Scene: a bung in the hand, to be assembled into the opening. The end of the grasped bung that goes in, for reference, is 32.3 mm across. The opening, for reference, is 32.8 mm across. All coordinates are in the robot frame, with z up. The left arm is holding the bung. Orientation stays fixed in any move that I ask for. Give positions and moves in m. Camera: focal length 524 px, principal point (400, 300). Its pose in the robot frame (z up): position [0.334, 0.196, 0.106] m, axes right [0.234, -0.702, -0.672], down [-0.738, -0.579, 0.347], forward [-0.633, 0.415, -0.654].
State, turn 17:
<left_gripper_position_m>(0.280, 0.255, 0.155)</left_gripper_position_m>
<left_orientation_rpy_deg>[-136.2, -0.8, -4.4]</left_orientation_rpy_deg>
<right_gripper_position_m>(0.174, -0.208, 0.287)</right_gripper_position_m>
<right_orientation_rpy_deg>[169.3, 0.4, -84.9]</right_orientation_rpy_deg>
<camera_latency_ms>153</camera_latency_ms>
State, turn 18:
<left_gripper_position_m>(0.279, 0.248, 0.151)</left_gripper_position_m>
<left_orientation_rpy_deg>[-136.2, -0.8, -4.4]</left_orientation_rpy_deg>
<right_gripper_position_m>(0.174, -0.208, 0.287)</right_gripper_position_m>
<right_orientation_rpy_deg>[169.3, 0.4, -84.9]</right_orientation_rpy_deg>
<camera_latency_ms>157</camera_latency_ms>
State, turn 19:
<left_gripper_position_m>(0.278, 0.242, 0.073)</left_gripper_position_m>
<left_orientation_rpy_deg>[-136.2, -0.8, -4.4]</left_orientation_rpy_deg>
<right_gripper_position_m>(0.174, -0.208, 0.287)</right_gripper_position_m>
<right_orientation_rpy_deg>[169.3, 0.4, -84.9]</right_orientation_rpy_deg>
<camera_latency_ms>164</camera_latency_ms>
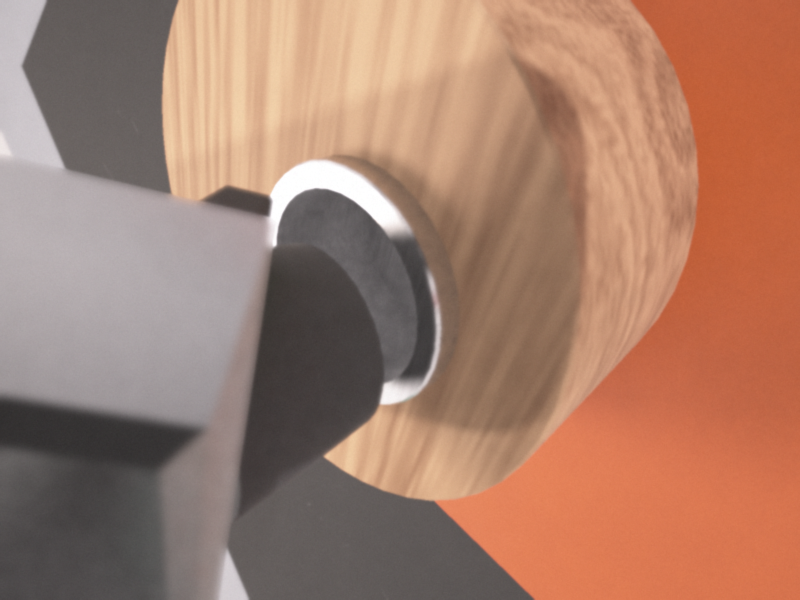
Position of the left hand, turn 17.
(0.280, 0.255, 0.155)

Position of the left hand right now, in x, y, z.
(0.278, 0.242, 0.073)

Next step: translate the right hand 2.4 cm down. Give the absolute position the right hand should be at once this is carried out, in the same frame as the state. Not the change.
(0.174, -0.208, 0.263)

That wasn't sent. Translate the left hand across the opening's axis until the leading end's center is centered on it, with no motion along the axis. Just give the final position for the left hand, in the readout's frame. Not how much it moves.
(0.282, 0.245, 0.073)
